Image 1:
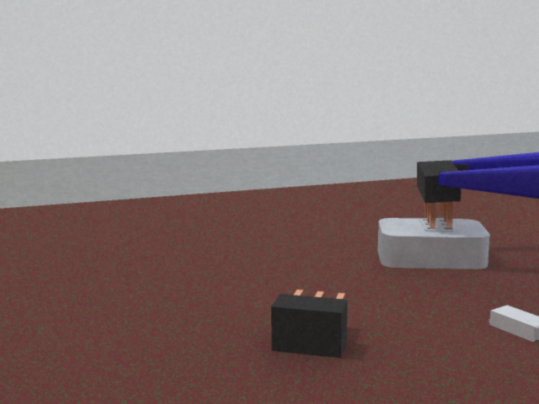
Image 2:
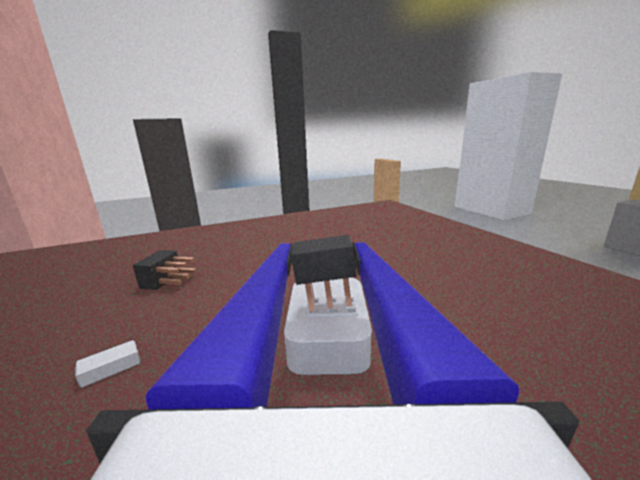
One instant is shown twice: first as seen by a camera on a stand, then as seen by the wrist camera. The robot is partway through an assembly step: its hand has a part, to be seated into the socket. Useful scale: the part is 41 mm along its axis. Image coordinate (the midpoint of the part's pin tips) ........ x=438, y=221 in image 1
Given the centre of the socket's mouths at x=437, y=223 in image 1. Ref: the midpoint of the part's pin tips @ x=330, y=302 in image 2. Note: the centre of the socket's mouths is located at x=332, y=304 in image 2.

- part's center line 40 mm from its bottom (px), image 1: x=438, y=169
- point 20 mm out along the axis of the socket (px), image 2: x=331, y=278
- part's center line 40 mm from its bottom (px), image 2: x=321, y=245
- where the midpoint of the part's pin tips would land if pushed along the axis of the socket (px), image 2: x=330, y=305
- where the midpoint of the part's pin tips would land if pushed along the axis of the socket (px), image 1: x=437, y=224
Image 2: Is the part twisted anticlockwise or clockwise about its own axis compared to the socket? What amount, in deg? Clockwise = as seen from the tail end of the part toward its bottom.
anticlockwise, 2°
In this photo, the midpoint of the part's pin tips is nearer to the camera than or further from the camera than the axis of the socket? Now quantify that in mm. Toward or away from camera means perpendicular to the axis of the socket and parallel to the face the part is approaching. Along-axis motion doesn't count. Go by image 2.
nearer, 0.5 mm
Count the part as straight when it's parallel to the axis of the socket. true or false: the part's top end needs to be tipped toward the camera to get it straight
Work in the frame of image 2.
true
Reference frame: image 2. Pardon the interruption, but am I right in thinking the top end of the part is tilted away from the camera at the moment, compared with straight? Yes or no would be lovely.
Yes
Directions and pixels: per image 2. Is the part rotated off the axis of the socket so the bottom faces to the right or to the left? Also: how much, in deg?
right, 6°
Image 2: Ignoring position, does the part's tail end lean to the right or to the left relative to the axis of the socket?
left
